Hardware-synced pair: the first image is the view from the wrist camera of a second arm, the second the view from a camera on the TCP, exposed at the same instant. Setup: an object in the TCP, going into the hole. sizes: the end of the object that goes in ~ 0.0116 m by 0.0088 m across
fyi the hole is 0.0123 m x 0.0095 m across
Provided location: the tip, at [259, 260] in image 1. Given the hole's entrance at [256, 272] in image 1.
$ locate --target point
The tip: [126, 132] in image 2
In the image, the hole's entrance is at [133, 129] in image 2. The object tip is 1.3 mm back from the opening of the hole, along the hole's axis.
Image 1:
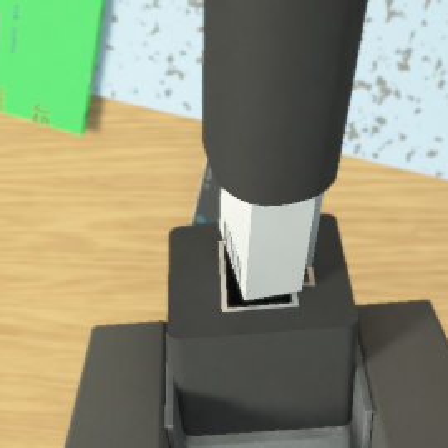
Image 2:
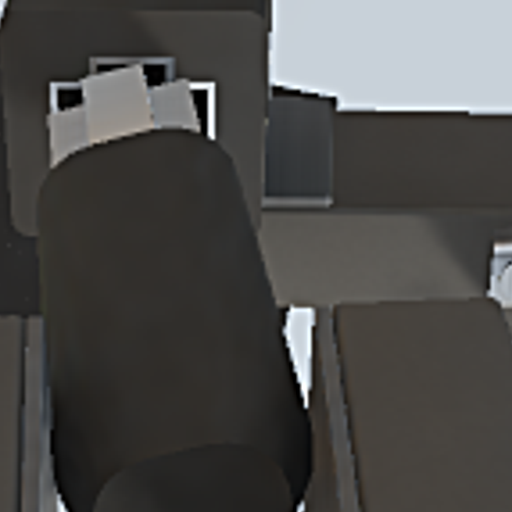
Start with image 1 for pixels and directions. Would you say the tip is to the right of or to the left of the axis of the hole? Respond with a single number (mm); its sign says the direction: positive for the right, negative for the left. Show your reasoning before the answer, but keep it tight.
Tip at [259, 260], hole at [256, 272]
Gap along the axis ≈ 1.3 mm
Pushed straight in, it lands at [259, 269]
Its miss has a component of 3.3 px to the right
Scale that way ≈ 8.6 px/mm
Offset = 3.3 / 8.6 = 0.4 mm
=> 0.4

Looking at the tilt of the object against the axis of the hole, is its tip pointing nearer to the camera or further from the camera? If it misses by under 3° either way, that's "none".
further

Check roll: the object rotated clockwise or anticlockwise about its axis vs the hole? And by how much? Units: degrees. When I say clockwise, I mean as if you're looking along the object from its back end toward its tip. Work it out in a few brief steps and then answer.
Across its tip, its midline runs from [222, 266] to [295, 254]
Matched to the hole, that would run from [221, 261] to [297, 260]
So it's rolled about 12° anticlockwise
=> anticlockwise, 12°
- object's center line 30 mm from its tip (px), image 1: [281, 17]
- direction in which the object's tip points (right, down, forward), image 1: [0.02, 0.57, 0.82]
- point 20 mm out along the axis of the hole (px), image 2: [109, 256]
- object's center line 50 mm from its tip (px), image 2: [183, 458]
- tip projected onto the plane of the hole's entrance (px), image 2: [127, 124]
